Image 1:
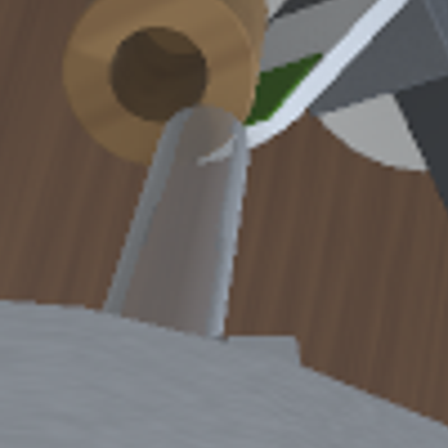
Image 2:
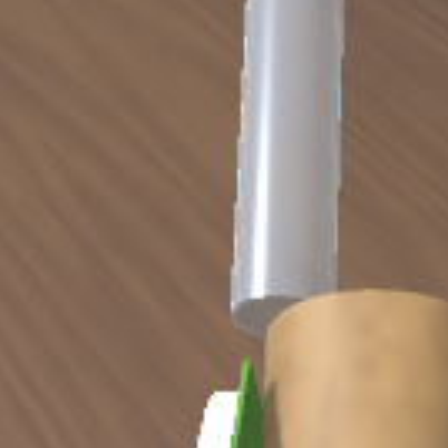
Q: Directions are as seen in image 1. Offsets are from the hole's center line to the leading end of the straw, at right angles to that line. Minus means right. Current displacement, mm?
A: -7 mm

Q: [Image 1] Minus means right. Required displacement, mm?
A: 7 mm

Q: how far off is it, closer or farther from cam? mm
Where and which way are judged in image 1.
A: farther, 6 mm

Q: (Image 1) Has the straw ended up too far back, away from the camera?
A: Yes

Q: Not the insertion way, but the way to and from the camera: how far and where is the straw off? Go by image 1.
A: 6 mm too far from the camera
